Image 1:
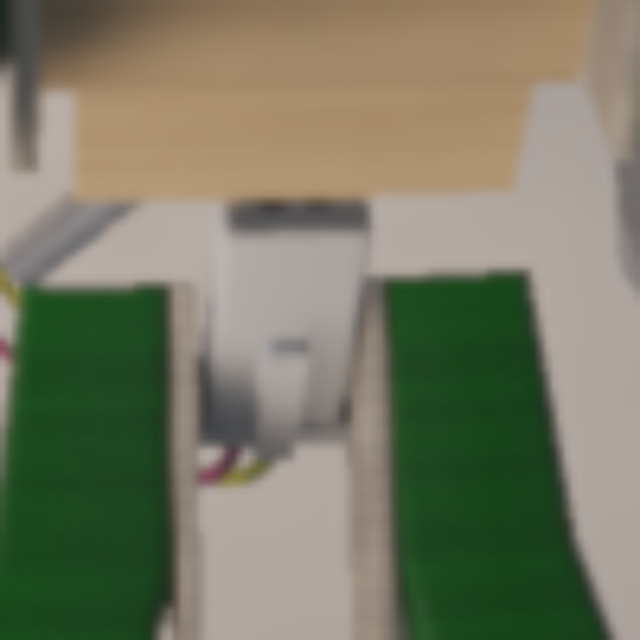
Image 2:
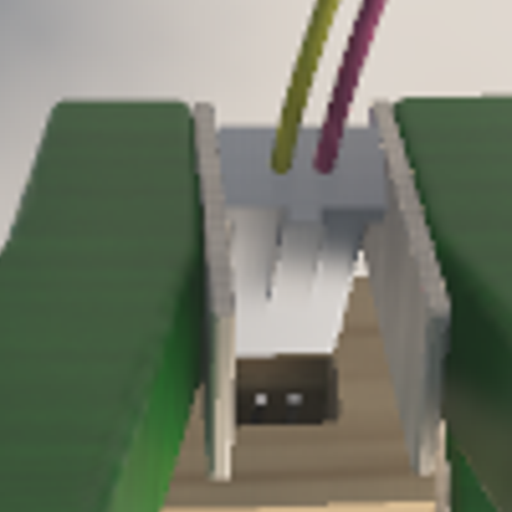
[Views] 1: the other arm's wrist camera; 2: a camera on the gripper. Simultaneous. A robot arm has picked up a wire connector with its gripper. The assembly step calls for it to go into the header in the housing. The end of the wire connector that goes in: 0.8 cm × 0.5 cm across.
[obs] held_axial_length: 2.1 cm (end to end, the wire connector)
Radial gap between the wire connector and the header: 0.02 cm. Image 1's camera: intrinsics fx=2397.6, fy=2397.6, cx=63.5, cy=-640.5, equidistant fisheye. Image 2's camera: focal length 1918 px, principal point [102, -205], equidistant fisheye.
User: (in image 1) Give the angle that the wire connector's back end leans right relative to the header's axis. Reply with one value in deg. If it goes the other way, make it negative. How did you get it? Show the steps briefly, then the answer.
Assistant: Leading end at [295, 199]
20 mm back along its center line: [267, 404]
If it were straight, that would be at [272, 404]
The difference has a component of 4.6 px left
At about 16.83 px/mm, that's 4.6 / 16.83 = 0.3 mm
Its back end leans asin(0.3 / 20) = 1° that way, so its leading end points right
Answer: -1
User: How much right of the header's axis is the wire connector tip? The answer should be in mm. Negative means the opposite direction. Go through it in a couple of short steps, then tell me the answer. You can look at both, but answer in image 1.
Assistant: Leading end at [295, 199], header at [283, 60]
Gap along the axis ≈ 11.3 mm
Pushed straight in, it lands at [310, 60]
Its miss has a component of 26.6 px right
Scale that way ≈ 19.9 px/mm
Offset = 26.6 / 19.9 = 1.3 mm
Answer: 1.3
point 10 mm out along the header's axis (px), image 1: [271, 184]
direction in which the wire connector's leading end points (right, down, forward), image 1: [0.01, -0.85, -0.52]
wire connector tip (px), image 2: [271, 322]
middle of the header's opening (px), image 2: [279, 390]
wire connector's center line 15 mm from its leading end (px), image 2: [293, 212]
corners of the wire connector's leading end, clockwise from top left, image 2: [210, 289], [330, 289], [333, 356], [212, 356]
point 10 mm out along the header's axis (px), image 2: [290, 330]
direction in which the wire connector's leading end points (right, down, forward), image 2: [-0.01, 0.67, 0.75]
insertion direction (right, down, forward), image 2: [0.00, 0.67, 0.75]
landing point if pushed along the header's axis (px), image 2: [260, 391]
